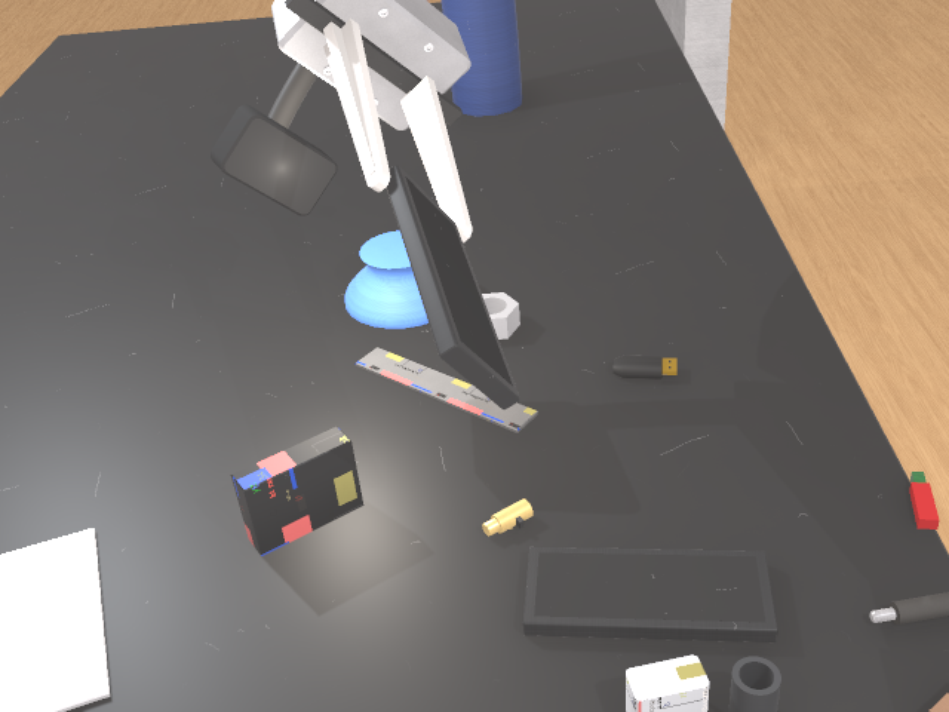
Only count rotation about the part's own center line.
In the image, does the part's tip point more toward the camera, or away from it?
Toward
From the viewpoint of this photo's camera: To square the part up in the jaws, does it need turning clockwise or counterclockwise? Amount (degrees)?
Counterclockwise, 11 degrees
